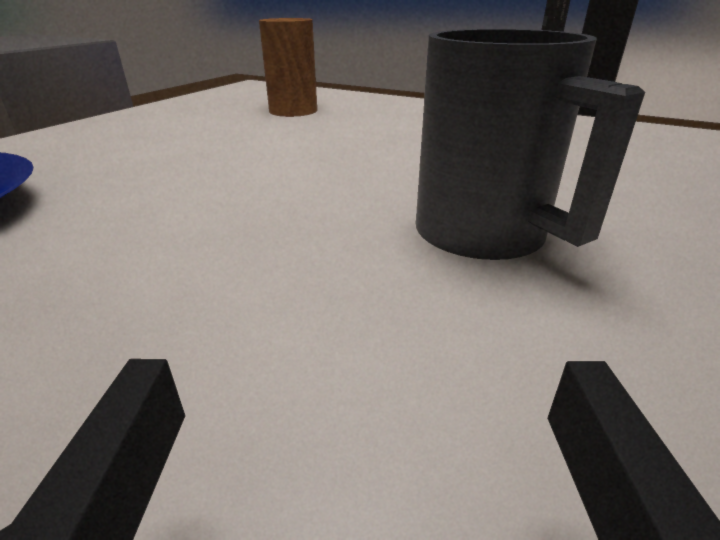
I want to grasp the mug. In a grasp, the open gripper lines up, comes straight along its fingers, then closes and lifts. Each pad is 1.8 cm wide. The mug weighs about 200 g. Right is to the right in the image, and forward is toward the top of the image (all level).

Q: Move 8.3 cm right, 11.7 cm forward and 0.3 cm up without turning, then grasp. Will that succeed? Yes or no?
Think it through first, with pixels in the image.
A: Open fingertips: (462, 175) and (649, 175)
Their height above the table: 4.4 cm
Way in: clear.
The fingers overlap it by 1.9 cm from their tips.
Width at the pads: 1.4 cm
Once gripped, the pads press on it head-on.
Weight: about 200 g
Center of mass: (500, 157)
The pads can hold that.
Answer: Yes
